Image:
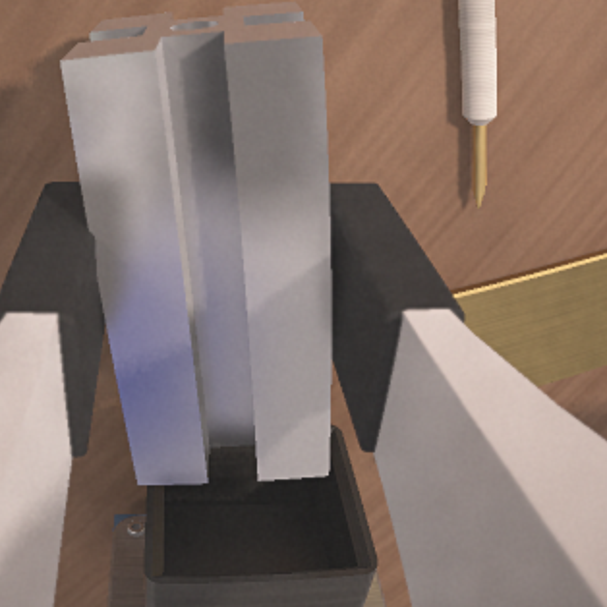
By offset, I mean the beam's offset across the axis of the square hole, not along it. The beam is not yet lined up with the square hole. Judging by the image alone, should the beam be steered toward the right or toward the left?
Toward the right
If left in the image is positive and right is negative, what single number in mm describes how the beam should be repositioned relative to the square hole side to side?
-4.9 mm
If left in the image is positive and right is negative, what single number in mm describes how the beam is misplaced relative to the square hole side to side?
+4.9 mm
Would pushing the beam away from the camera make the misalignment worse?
Yes
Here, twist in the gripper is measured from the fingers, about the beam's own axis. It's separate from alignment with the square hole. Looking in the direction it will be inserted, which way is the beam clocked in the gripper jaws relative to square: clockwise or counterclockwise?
Clockwise
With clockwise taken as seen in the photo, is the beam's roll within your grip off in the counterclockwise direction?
No
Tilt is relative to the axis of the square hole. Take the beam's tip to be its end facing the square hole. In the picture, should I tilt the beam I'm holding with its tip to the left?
Yes
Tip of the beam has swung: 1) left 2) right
2
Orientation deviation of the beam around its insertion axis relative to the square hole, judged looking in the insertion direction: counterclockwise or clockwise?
clockwise
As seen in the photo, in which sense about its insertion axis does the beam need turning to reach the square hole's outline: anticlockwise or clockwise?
anticlockwise
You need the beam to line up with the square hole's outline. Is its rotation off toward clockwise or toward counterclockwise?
It's off toward clockwise.
